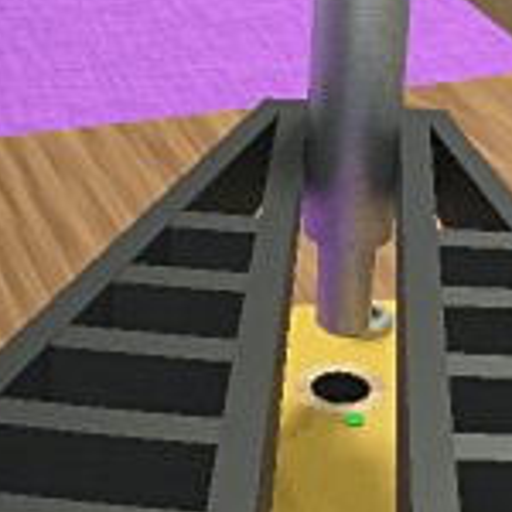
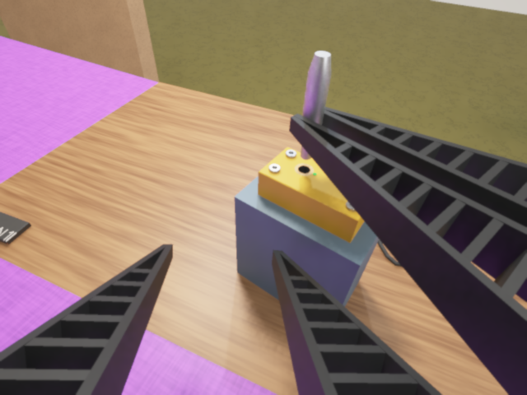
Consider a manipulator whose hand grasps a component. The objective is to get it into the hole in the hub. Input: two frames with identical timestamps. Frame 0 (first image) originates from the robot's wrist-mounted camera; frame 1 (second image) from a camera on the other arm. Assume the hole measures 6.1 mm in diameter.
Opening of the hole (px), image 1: [340, 388]
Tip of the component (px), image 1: [342, 327]
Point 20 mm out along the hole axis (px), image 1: [350, 213]
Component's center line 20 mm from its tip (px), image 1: [352, 143]
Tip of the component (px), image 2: [305, 157]
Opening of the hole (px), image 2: [304, 169]
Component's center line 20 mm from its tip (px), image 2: [312, 119]
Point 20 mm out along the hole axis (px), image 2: [310, 134]
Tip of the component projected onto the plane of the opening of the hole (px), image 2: [303, 169]
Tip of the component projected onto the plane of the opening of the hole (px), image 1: [339, 387]
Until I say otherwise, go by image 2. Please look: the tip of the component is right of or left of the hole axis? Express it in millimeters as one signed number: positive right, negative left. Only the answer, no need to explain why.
-0.1
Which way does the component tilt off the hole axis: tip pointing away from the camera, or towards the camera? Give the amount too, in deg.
0 degrees
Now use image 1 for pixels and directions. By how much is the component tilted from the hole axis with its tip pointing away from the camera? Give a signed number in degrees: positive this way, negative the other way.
0
